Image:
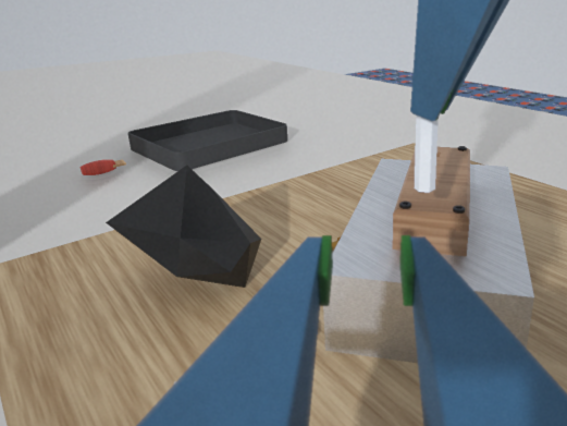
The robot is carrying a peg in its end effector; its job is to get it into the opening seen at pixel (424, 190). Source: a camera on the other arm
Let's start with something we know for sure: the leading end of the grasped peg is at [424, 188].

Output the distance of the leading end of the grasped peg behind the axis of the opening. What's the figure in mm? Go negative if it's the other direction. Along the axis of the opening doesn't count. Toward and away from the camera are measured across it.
-60.9

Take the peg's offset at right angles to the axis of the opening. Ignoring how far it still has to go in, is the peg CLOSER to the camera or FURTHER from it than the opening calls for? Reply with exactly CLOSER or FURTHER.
CLOSER

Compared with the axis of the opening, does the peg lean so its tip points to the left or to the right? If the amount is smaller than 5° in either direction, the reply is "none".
none
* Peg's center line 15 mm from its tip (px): [425, 154]
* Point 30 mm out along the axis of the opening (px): [426, 137]
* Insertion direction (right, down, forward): [0.00, 0.93, 0.38]
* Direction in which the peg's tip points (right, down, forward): [0.01, 0.93, 0.37]
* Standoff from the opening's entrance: 26.6 mm
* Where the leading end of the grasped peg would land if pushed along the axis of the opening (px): [422, 244]
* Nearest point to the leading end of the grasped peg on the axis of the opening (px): [426, 144]
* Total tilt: 1°
